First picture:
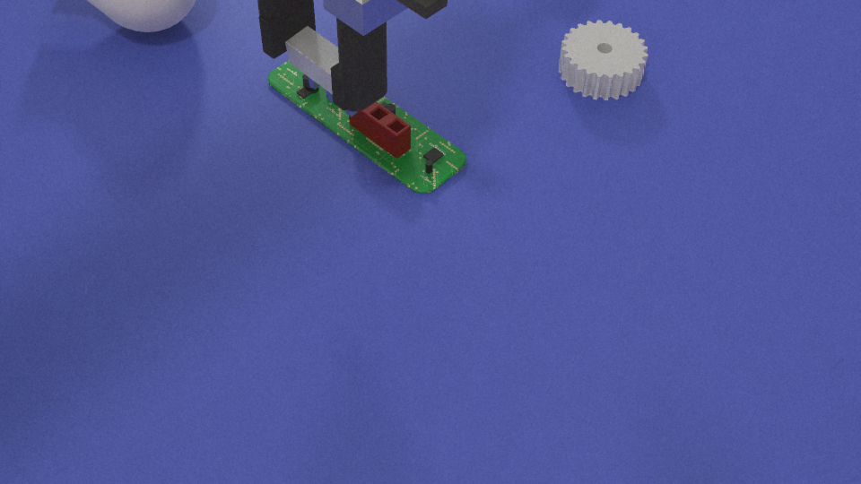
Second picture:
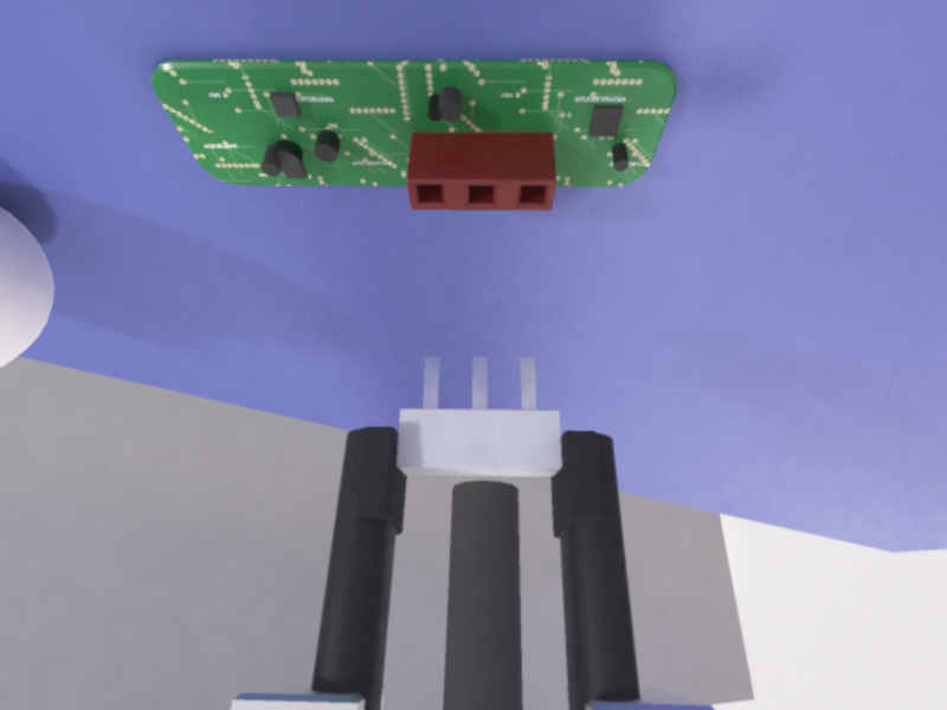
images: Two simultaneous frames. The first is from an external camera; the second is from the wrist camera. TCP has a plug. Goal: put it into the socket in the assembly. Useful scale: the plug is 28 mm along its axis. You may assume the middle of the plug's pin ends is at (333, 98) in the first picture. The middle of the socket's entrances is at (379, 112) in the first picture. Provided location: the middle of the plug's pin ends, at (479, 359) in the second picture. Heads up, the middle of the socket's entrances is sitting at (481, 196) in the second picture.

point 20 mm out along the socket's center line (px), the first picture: (378, 82)
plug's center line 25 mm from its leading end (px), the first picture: (326, 59)
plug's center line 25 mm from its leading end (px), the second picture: (479, 457)
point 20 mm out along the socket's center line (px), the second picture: (479, 267)
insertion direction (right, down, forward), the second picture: [0.02, -0.89, 0.45]
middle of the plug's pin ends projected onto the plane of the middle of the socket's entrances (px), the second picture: (481, 269)
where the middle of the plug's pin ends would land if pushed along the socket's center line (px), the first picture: (336, 143)
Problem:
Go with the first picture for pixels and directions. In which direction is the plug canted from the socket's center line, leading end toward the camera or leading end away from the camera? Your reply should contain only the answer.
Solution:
away
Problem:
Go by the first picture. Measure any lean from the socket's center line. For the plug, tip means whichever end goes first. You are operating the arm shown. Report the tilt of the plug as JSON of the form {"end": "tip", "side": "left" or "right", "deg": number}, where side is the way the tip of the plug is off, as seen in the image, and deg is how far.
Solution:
{"end": "tip", "side": "right", "deg": 3.9}
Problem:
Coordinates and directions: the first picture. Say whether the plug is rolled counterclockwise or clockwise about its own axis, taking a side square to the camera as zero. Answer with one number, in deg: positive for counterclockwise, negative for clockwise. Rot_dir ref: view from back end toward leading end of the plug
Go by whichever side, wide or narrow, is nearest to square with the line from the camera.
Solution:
35.1
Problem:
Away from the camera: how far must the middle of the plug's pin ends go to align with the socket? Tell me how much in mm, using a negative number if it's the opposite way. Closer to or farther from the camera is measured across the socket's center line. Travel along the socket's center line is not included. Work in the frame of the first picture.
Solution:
18.6
